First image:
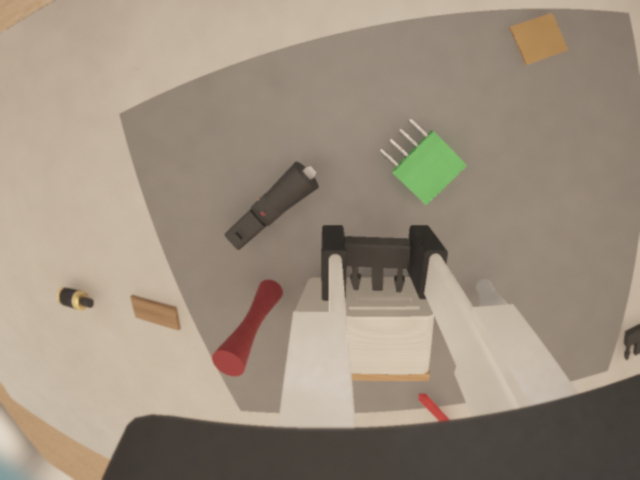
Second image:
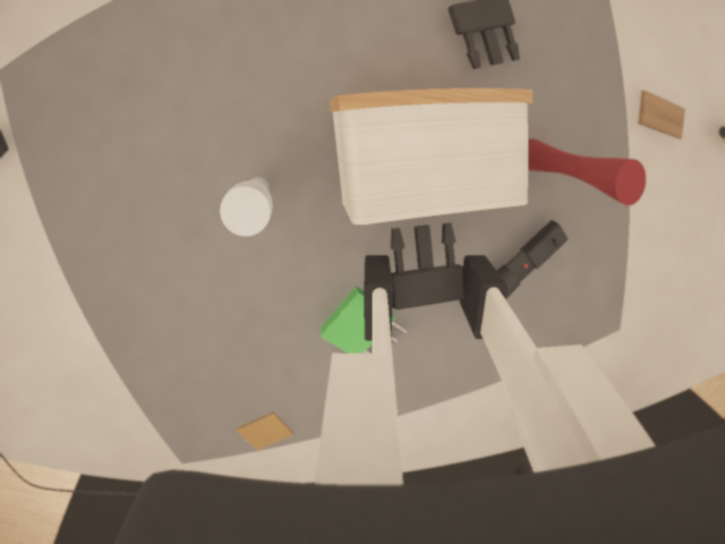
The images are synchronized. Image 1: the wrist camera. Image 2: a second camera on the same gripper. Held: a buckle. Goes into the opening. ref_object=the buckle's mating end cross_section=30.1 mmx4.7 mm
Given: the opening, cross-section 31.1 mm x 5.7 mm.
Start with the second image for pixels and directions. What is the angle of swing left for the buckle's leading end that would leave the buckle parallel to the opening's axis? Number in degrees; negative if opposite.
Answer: -3.1
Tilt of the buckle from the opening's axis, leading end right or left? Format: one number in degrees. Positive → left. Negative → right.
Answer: 3.1
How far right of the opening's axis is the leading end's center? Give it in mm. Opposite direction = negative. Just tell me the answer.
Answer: 3.3
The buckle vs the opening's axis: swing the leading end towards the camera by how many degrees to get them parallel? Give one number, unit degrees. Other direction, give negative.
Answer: 17.4
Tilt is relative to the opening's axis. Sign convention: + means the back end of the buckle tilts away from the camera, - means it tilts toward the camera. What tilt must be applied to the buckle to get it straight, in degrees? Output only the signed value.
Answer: +17.4
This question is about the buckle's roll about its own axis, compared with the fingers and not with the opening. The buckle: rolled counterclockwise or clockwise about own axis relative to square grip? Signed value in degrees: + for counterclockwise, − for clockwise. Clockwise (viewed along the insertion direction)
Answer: -10.7
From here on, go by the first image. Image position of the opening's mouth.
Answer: (384, 300)
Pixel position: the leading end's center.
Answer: (377, 288)
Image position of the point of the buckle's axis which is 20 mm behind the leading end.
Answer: (377, 262)
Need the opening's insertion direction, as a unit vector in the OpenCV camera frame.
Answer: [0.09, 0.93, 0.37]
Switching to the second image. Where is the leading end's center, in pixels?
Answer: (421, 225)
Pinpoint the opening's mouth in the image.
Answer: (413, 212)
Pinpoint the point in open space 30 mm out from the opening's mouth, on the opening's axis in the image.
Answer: (416, 275)
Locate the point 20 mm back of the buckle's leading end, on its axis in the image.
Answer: (426, 270)
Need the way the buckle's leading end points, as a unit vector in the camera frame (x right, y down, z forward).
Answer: [-0.11, -0.99, -0.10]
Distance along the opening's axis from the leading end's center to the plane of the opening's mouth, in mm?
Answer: 6.9 mm
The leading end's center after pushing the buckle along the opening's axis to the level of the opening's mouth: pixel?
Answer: (420, 210)
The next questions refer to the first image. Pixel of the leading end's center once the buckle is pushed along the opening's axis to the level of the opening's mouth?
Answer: (377, 298)
